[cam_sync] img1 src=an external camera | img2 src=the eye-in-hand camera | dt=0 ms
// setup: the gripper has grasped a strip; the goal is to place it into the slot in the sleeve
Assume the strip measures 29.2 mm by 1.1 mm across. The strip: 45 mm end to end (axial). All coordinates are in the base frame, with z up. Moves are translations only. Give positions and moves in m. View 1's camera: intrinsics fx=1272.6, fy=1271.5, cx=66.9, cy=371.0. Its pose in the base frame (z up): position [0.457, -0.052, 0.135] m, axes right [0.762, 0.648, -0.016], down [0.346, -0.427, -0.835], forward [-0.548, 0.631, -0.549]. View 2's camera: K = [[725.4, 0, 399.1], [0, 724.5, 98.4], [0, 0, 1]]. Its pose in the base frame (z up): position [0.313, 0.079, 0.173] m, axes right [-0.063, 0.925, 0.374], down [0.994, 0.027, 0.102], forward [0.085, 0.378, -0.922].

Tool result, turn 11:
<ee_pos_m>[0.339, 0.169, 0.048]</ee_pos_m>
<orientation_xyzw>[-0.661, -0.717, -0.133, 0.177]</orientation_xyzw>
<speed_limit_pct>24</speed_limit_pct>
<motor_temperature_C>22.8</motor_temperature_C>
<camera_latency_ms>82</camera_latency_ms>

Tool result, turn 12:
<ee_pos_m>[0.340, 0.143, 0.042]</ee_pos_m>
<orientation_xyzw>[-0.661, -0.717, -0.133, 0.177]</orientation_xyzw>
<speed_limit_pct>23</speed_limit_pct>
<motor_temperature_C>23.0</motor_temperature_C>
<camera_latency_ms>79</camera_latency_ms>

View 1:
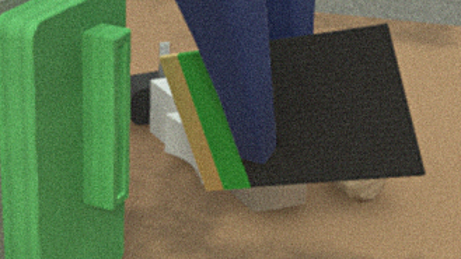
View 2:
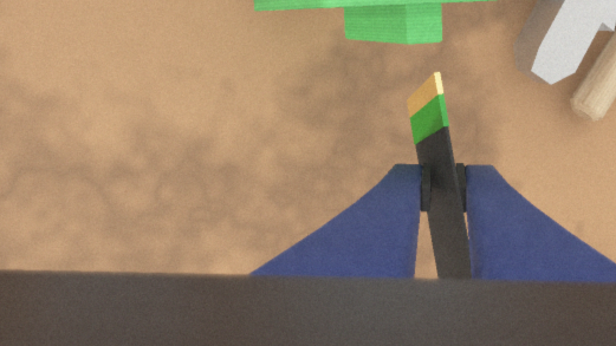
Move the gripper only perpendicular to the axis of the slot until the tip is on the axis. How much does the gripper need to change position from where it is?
[0.001, -0.007, 0.001]
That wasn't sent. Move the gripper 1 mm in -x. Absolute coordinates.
[0.339, 0.143, 0.042]
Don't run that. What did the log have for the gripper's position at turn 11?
[0.339, 0.169, 0.048]
